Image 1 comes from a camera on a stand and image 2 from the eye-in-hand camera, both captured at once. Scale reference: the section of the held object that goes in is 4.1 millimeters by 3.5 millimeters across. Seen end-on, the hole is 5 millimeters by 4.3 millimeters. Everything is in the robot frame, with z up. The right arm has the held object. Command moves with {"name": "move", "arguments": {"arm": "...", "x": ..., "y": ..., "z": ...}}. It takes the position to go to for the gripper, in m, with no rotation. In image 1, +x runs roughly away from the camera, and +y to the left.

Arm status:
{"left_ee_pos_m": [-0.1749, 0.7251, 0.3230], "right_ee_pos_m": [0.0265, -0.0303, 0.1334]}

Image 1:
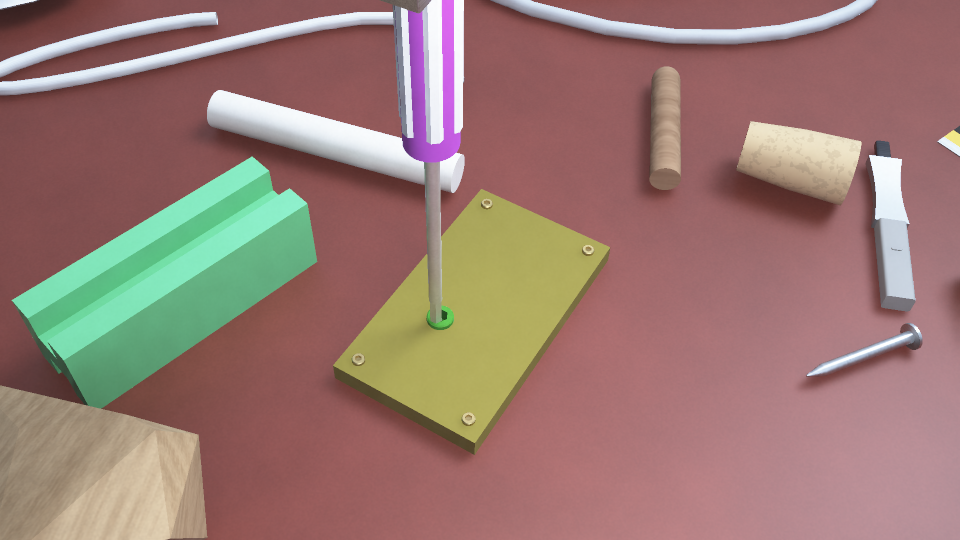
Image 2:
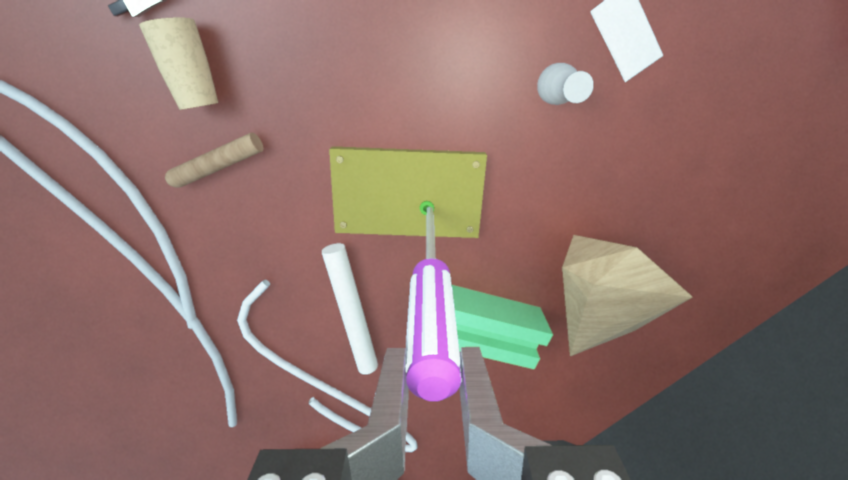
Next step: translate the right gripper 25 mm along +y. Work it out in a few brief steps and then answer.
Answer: Now at [0.0265, -0.0303, 0.1334]
Move by [0.0000, 0.0250, 0.0000]
x: 0.0265 + 0.0000 = 0.0265
y: -0.0303 + 0.0250 = -0.0053
z: 0.1334 + 0.0000 = 0.1334
Answer: {"name": "move", "arguments": {"arm": "right", "x": 0.0265, "y": -0.0053, "z": 0.1334}}
